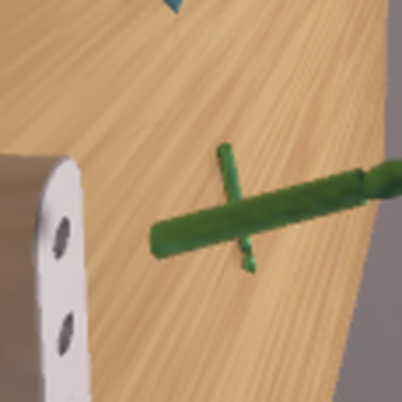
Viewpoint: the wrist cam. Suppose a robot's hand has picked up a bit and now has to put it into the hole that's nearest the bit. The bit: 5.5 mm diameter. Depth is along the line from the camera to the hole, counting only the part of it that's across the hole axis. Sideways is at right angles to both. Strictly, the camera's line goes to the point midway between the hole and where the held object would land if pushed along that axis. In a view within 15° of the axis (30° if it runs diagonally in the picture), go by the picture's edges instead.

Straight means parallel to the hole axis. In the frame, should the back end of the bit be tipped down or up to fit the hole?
down
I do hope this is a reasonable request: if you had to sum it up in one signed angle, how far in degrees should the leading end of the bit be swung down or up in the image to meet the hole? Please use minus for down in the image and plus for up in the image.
+14°
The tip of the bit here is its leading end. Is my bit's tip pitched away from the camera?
Yes.
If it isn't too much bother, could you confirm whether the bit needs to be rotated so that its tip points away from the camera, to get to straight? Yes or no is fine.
No
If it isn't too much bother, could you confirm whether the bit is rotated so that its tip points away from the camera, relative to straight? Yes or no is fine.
Yes
